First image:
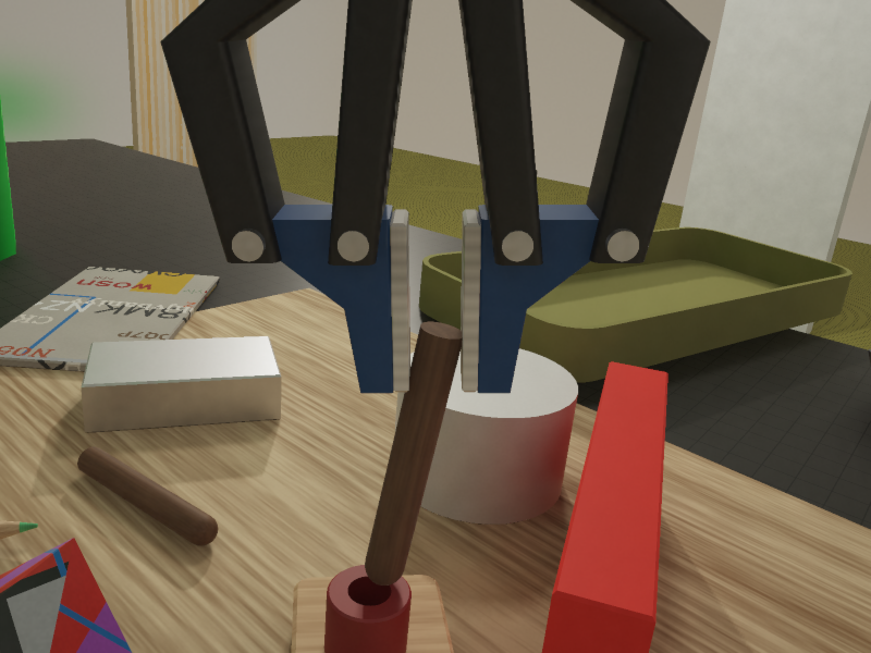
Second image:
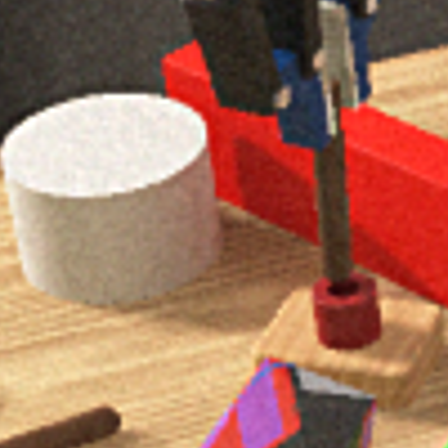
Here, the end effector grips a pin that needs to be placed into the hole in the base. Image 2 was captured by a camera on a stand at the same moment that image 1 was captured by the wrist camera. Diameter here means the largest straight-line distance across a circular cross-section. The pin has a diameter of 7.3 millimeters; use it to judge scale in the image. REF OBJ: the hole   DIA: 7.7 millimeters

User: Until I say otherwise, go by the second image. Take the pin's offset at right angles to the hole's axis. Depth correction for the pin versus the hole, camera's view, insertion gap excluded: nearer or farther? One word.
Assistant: nearer

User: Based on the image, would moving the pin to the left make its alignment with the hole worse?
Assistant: Yes

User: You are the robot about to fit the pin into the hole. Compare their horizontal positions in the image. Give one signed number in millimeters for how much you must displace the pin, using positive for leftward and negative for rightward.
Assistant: -1.1 mm

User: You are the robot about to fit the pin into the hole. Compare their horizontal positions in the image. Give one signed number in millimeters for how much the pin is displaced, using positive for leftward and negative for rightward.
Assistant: +1.1 mm

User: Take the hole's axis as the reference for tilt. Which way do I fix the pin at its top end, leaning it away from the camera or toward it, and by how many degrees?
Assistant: Toward the camera, 8°

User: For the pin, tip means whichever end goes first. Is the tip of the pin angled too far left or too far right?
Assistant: Too far left

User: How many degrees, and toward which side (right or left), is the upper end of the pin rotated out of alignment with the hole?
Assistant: 3° to the right

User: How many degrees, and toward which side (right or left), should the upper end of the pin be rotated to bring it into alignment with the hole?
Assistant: 3° to the left
